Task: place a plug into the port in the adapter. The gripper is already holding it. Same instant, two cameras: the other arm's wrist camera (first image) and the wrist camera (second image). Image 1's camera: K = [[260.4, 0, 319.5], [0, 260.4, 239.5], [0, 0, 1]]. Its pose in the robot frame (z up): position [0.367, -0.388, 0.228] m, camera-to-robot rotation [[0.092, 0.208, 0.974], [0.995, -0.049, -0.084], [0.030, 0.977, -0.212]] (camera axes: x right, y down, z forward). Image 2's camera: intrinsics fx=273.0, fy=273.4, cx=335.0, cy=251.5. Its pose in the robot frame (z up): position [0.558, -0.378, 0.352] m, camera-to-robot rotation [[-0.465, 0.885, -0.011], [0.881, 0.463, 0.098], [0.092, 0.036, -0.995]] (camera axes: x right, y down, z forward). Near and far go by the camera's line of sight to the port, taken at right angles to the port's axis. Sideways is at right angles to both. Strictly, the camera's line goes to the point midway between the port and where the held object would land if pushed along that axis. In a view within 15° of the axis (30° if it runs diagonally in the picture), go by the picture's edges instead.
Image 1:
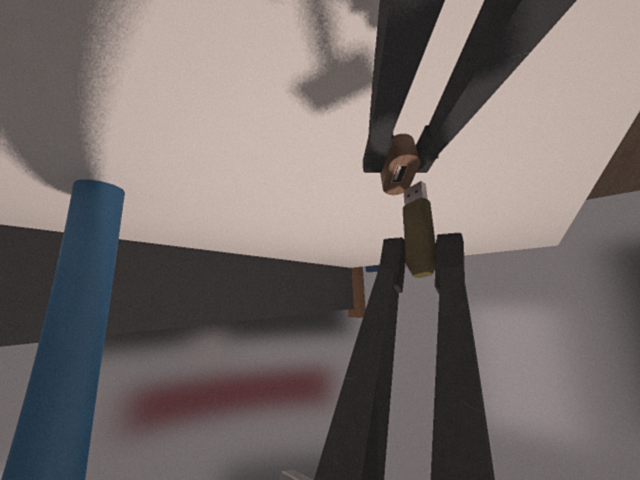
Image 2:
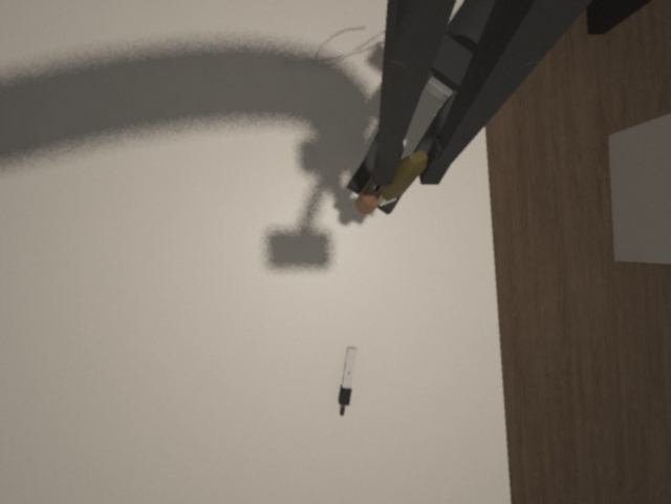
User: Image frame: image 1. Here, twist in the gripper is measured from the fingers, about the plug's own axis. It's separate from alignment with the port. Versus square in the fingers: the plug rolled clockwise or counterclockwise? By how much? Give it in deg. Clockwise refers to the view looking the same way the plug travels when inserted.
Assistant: Counterclockwise, 23°
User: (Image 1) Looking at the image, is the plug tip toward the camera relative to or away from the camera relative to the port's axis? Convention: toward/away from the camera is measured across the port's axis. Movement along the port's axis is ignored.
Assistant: Away
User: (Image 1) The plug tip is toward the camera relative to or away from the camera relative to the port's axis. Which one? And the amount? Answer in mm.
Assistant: Away, 12 mm
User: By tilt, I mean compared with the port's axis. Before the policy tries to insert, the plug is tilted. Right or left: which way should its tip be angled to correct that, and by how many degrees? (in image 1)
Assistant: Left, 6 degrees
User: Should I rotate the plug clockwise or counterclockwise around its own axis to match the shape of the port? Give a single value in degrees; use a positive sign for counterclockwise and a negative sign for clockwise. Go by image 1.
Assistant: +35
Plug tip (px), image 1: (414, 187)
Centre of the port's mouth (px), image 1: (399, 174)
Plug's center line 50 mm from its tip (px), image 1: (422, 271)
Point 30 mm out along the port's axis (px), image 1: (408, 220)
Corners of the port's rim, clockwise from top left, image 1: (397, 165), (407, 165), (400, 182), (391, 182)
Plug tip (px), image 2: (386, 200)
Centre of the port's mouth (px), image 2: (378, 184)
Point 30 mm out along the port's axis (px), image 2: (397, 159)
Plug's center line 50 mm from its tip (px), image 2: (416, 159)
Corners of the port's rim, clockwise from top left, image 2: (379, 175), (385, 179), (377, 192), (371, 188)
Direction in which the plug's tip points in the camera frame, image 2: [-0.13, 0.23, 0.96]
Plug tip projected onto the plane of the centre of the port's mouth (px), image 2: (385, 201)
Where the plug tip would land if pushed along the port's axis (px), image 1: (413, 185)
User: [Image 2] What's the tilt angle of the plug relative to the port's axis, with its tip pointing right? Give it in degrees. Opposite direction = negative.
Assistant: +4
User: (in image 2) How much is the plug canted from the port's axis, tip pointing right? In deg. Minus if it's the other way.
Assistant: +4
